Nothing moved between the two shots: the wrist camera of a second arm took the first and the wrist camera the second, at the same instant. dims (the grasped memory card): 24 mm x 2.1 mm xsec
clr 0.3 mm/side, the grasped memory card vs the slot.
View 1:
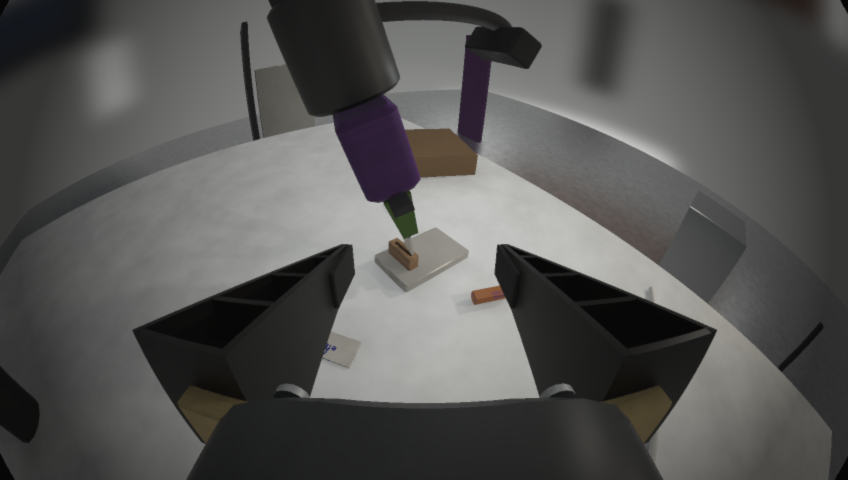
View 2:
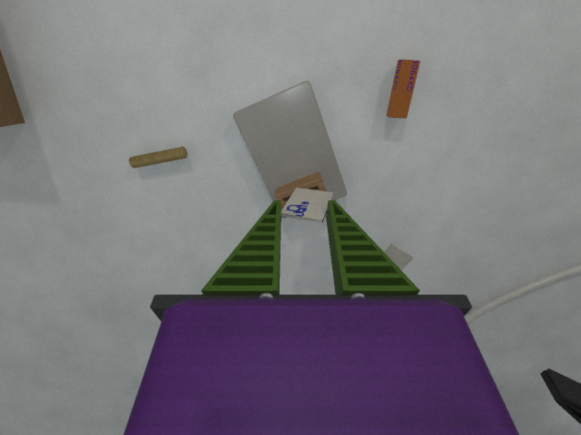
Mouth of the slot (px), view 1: (403, 248)
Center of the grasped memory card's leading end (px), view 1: (409, 250)
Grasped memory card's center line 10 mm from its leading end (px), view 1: (407, 239)
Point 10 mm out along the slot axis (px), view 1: (403, 239)
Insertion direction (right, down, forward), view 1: [-0.05, 0.80, 0.60]
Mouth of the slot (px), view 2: (300, 194)
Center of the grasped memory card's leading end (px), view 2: (314, 191)
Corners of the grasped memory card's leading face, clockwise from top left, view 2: (296, 187), (333, 192), (333, 195), (296, 190)
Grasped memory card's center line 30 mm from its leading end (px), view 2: (301, 215)
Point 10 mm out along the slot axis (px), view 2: (301, 200)
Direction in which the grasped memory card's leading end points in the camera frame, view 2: [0.31, -0.51, 0.80]
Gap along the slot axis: 3.9 mm
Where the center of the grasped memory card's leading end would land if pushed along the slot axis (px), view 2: (314, 189)
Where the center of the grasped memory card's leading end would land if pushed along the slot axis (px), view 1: (409, 253)
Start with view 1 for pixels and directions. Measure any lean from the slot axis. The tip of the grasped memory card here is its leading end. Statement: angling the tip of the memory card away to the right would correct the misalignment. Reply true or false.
false
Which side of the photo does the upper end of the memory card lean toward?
The left.
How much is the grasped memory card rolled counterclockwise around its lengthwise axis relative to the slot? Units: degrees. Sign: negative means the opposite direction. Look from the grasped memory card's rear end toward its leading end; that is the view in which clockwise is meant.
-22
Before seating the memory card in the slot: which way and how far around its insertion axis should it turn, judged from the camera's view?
counterclockwise 22°
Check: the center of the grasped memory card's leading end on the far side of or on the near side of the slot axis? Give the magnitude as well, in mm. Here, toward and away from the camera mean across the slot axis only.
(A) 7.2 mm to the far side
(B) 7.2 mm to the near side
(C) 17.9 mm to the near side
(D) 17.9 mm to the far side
B
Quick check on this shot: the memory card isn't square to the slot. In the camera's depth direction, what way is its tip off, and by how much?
Toward the camera, 16°
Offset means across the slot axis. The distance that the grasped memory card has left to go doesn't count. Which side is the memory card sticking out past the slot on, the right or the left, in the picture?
right
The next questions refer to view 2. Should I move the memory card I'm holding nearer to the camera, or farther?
I should move it farther.
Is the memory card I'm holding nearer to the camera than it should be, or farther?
It's nearer than it should be.
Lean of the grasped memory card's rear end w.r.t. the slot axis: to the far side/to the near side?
Far side
